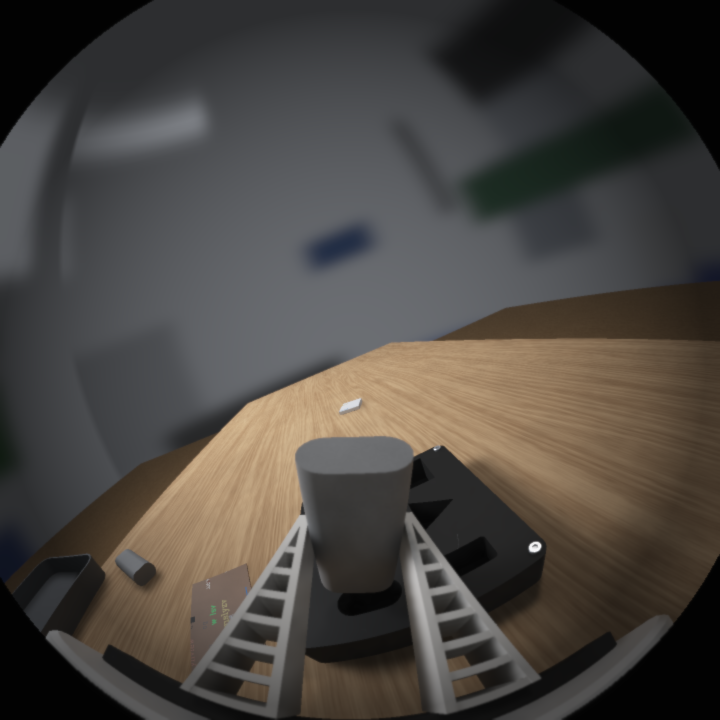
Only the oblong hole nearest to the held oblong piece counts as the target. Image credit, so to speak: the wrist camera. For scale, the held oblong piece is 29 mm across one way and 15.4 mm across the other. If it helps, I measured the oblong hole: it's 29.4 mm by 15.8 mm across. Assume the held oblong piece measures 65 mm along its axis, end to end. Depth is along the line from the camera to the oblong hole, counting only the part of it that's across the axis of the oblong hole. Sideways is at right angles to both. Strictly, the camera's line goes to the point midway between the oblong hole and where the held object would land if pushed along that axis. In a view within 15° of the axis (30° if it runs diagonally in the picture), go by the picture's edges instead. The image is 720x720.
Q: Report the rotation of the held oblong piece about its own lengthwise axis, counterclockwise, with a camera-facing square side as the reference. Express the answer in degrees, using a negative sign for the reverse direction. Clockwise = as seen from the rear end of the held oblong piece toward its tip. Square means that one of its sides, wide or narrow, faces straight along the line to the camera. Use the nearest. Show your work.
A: Across its tip, its midline runs from (321, 576) to (393, 574)
Square to the camera, that would run from (321, 576) to (393, 574)
So it's rolled about 0°
So: 0
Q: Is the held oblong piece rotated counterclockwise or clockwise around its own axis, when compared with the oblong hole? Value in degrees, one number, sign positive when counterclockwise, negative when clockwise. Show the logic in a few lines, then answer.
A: Across its tip, its midline runs from (321, 576) to (393, 574)
Matched to the oblong hole, that would run from (321, 580) to (392, 571)
So it's rolled about 7° clockwise
So: -7
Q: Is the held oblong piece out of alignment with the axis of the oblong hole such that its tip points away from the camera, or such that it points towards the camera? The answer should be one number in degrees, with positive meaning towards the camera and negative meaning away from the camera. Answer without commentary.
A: -17
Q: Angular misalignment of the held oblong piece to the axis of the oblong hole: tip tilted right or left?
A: left
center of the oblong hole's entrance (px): (369, 597)
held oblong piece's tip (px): (357, 577)
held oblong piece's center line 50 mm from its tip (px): (355, 496)
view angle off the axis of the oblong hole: 35°
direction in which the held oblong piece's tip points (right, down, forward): [0.02, 0.96, 0.26]
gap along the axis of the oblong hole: 15.3 mm
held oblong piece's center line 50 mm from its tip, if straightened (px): (297, 489)
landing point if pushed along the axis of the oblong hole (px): (370, 593)
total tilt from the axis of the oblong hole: 22°
